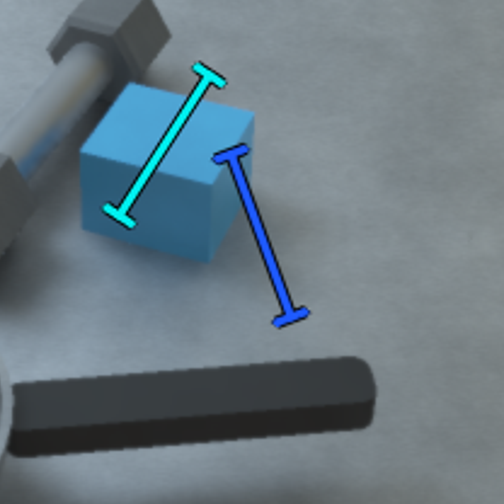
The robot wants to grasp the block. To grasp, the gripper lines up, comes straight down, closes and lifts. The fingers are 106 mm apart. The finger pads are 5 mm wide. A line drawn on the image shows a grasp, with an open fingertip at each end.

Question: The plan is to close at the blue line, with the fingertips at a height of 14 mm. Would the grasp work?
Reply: No.
